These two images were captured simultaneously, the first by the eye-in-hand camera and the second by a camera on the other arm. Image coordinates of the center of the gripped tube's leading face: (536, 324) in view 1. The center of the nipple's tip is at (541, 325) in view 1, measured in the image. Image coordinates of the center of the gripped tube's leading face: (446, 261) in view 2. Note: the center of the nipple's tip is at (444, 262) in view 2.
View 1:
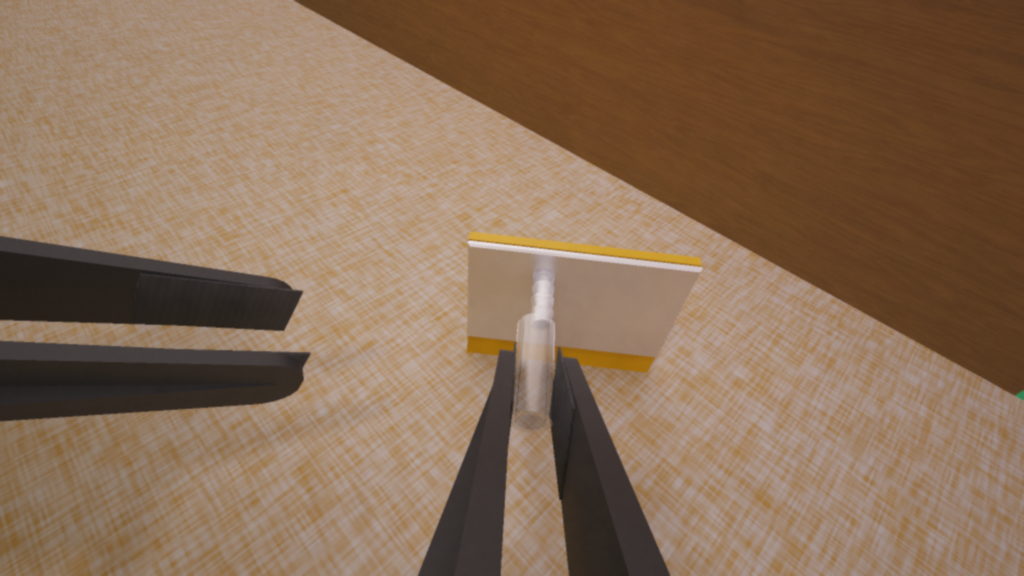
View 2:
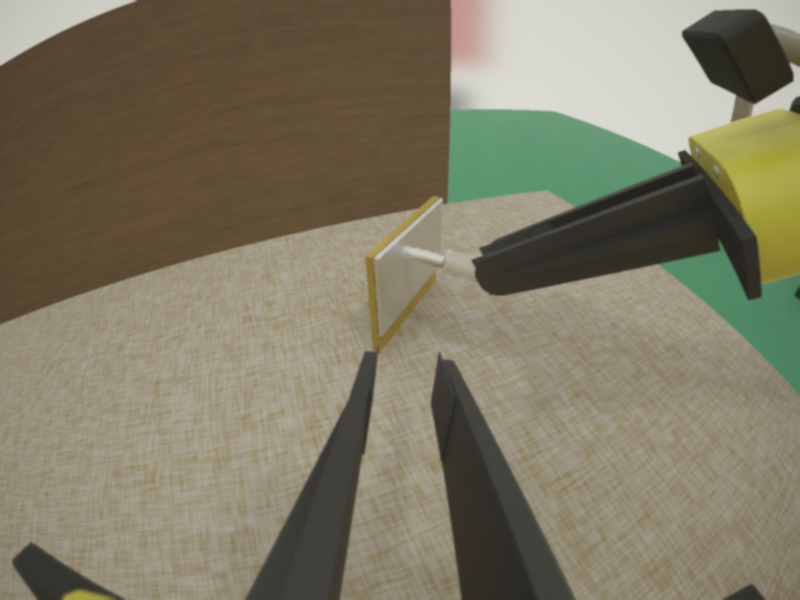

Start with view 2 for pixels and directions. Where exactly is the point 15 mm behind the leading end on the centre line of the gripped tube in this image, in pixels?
(470, 268)
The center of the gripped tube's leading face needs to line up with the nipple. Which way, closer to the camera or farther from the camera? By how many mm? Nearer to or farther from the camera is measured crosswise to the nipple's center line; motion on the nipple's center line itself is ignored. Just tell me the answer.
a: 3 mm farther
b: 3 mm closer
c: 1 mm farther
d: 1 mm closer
a
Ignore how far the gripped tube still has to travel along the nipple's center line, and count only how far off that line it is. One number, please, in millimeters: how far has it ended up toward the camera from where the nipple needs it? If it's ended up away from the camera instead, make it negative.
+3 mm
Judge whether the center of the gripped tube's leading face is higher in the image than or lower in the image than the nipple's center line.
higher
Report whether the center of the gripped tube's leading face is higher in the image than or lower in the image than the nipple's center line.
higher
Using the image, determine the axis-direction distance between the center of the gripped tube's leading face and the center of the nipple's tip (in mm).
2 mm
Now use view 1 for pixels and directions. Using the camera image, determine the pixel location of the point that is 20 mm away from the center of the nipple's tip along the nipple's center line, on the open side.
(539, 370)
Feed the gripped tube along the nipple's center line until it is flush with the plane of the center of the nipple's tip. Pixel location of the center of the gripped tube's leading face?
(536, 320)
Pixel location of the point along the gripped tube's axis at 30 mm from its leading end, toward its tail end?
(531, 397)
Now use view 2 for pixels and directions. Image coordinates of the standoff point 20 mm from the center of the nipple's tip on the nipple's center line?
(476, 271)
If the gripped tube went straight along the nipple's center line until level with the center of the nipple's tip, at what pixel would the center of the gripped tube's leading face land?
(442, 260)
